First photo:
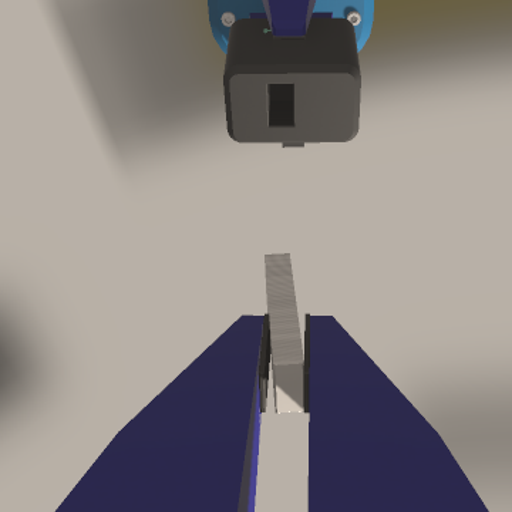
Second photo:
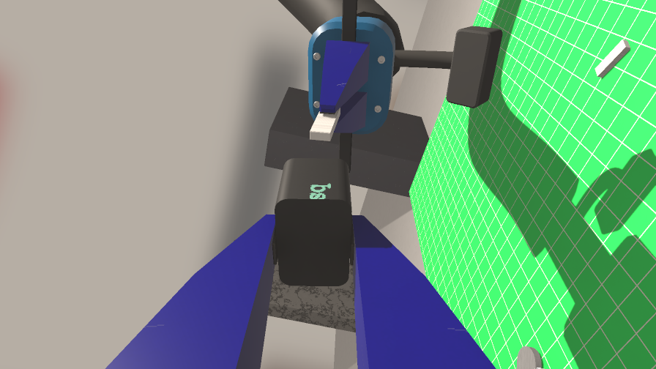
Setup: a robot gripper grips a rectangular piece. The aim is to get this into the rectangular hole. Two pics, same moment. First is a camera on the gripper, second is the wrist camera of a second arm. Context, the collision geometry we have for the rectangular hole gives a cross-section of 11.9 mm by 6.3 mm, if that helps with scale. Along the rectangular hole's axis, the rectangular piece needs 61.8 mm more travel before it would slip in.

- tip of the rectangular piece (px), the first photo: (277, 276)
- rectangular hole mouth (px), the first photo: (280, 105)
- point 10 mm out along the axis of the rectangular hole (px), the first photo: (280, 127)
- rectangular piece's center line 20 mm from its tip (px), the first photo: (284, 338)
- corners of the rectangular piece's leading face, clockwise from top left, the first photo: (264, 253), (289, 252), (290, 297), (266, 298)
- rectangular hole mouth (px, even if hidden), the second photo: (318, 204)
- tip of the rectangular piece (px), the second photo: (319, 136)
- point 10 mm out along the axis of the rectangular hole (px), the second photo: (319, 190)
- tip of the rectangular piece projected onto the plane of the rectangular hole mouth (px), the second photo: (315, 204)
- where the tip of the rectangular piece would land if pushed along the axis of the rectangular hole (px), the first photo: (281, 109)
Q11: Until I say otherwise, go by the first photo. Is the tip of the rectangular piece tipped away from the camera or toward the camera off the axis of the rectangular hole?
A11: away
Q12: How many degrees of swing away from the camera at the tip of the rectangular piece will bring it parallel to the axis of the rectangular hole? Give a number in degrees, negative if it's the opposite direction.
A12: -10.3
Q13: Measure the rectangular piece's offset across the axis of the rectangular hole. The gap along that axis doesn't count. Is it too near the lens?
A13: No
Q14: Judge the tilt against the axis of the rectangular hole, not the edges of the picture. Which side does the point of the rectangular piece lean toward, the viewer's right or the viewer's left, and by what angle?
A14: The viewer's left, 3.8°
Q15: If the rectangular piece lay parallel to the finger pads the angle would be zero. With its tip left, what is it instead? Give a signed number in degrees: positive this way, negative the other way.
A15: 5.6
